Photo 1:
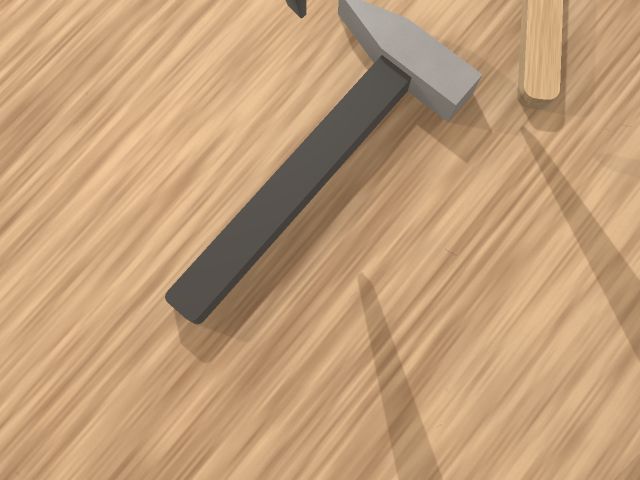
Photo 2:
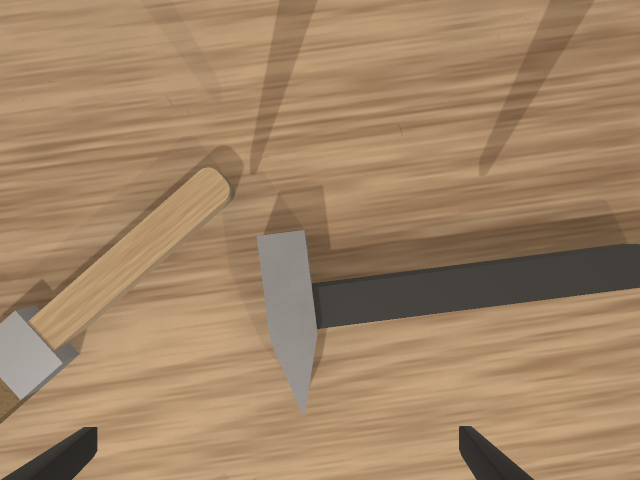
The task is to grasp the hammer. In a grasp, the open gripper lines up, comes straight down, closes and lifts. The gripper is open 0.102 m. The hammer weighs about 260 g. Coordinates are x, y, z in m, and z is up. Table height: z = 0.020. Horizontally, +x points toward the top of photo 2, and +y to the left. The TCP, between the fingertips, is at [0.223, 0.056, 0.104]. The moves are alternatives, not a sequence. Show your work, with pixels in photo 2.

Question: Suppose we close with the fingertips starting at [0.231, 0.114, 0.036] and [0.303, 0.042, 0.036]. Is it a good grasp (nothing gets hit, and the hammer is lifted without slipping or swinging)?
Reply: Open fingertips: [165, 343] and [323, 183]
Their height above the table: 0.016 m
Way in: clear.
The fingers overlap it by 0.005 m from their tips.
They meet a corner or a slope.
That's too steep for friction to hold.
Answer: No.

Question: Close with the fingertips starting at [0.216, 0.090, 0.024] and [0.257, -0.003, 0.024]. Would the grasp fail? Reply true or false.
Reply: Open fingertips: [223, 366] and [415, 281]
Their height above the table: 0.004 m
Way in: a finger hits the hammer at [419, 278].
Answer: true

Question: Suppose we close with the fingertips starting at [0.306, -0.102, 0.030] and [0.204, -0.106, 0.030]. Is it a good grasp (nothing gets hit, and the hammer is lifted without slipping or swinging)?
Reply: Open fingertips: [627, 179] and [631, 392]
Their height above the table: 0.010 m
Way in: clear.
The fingers overlap it by 0.006 m from their tips.
Width at the pads: 0.018 m
Once gripped, the pads press on it head-on.
Weight: about 260 g
Center of mass: [313, 300], 0.151 m horizontally from the middle of where it's gripped
That's more twist than the pads can resist.
Answer: No.
